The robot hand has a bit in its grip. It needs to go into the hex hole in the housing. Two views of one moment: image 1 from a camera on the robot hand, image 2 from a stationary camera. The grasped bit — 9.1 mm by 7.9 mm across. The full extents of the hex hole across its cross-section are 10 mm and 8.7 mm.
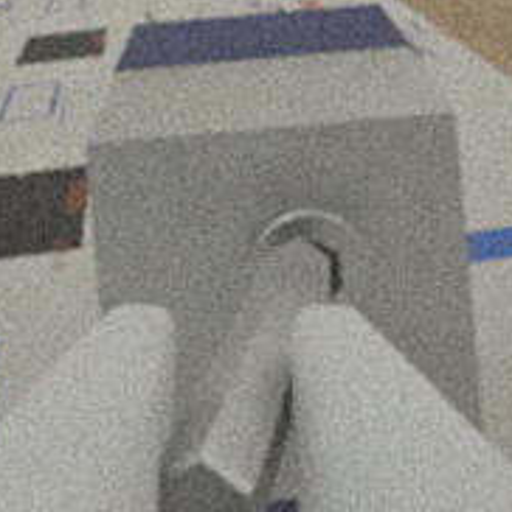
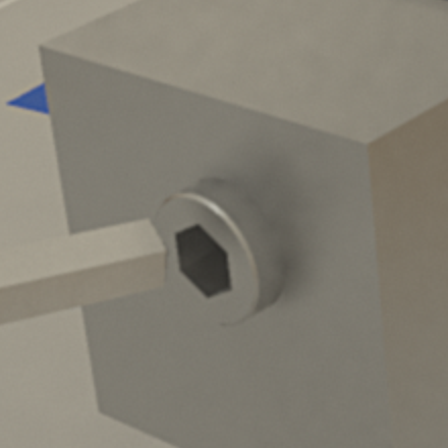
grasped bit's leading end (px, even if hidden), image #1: (299, 272)
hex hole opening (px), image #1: (310, 273)
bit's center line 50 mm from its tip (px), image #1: (220, 468)
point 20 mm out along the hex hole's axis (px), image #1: (324, 357)
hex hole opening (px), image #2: (203, 261)
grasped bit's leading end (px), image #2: (150, 253)
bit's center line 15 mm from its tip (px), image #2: (34, 279)
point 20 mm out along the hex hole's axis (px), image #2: (75, 335)
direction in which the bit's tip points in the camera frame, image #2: [0.77, -0.19, 0.62]
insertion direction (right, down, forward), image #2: [0.64, -0.40, 0.66]
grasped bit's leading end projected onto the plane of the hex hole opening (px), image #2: (189, 231)
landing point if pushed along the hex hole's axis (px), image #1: (296, 249)

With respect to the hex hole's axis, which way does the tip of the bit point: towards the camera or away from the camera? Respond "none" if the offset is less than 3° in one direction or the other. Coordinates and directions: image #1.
away

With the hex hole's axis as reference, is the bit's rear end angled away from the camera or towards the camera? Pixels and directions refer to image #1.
towards

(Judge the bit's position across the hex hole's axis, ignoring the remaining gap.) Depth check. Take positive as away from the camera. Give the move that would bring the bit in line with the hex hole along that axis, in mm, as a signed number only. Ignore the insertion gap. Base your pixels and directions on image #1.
+3.5

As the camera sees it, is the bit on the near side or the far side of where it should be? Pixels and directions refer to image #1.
the near side

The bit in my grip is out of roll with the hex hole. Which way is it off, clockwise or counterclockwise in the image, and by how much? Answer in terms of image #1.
Clockwise, by 5.2°.

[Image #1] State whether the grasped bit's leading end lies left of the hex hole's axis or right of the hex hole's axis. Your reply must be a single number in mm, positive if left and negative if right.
1.5

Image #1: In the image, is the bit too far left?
Yes

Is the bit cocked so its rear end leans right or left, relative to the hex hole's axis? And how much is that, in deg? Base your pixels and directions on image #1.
left, 9.6°

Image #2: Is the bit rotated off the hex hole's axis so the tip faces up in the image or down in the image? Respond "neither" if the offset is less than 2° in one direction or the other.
down

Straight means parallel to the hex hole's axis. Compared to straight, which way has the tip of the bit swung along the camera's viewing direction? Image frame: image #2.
Toward the camera

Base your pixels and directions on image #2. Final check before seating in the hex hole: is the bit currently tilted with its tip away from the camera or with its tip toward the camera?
It is tilted with its tip 2.6° toward the camera.
